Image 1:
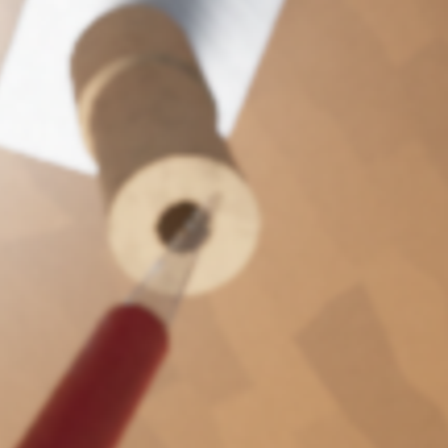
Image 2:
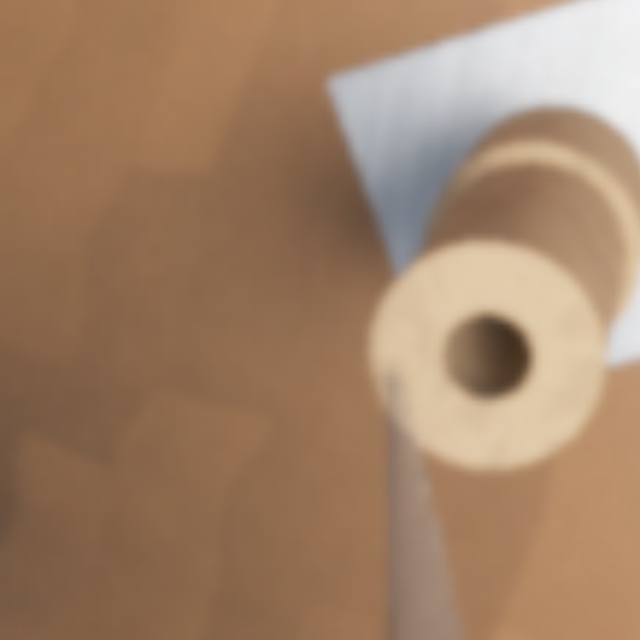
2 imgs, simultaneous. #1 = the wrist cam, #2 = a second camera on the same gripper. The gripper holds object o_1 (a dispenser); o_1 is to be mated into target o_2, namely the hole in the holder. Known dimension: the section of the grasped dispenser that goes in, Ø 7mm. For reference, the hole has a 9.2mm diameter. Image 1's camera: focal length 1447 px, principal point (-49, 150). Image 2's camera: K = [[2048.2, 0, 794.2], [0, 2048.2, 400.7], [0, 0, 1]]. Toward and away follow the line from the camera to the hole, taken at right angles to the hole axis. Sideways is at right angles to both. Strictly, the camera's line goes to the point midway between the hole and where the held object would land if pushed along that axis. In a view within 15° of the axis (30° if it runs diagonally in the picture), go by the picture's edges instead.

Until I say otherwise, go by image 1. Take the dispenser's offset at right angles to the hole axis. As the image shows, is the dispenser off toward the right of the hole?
Yes
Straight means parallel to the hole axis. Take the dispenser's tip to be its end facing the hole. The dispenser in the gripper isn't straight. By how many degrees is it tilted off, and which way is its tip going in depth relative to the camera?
8°, tip away from the camera
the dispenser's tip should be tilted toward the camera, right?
yes
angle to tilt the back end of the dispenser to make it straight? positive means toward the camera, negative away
-8°
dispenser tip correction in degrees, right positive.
-18
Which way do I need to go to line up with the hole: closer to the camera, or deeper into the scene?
Deeper into the scene.
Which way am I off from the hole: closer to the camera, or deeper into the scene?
Closer to the camera.
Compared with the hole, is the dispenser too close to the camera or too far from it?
Too close
